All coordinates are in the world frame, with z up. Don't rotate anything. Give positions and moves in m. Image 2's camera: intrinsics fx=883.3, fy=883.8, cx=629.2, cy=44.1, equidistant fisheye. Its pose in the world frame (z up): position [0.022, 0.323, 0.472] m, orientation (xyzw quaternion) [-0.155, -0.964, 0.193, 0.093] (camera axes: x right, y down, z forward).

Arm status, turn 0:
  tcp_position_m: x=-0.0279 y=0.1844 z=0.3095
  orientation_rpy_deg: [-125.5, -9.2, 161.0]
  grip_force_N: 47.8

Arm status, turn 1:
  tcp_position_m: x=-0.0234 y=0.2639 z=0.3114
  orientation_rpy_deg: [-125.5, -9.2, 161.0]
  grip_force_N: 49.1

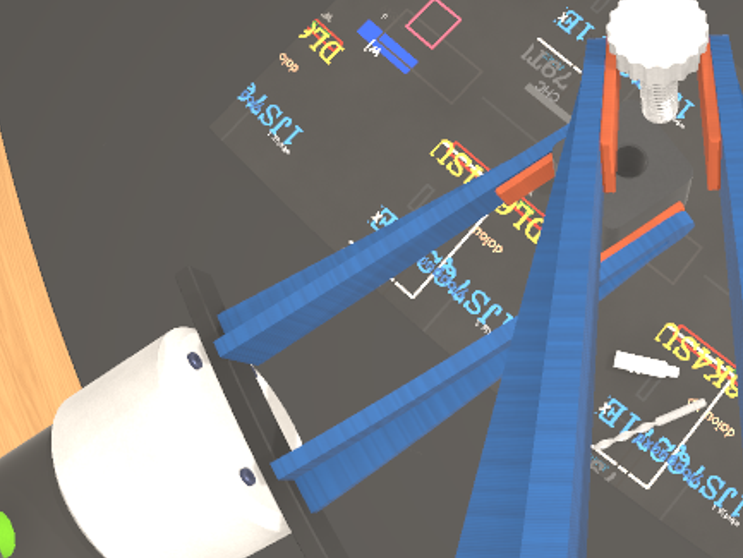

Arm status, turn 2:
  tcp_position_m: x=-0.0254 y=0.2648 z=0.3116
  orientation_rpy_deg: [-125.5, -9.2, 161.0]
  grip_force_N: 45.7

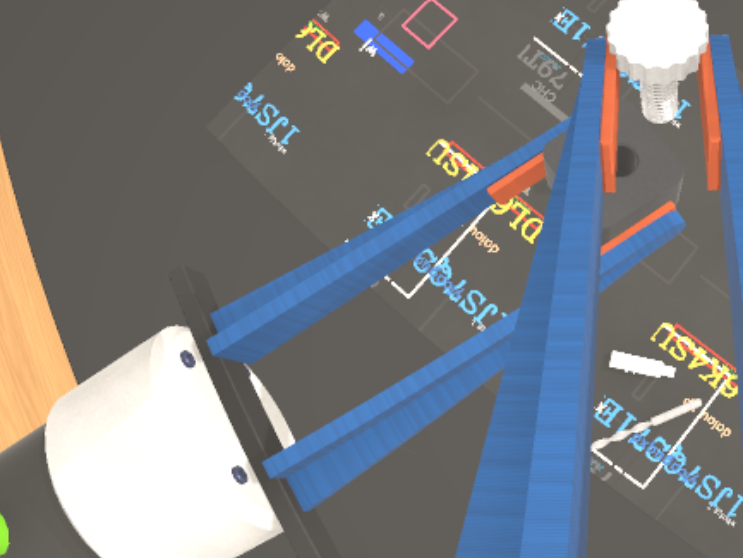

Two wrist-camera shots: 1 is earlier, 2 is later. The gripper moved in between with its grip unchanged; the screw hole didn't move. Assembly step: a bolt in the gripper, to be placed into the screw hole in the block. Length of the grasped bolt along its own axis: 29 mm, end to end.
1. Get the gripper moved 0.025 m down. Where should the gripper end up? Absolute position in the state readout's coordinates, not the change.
x=-0.0254 y=0.2648 z=0.2866

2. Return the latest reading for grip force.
45.7 N

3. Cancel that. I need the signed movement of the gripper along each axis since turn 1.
x=-0.0020 y=0.0009 z=0.0002
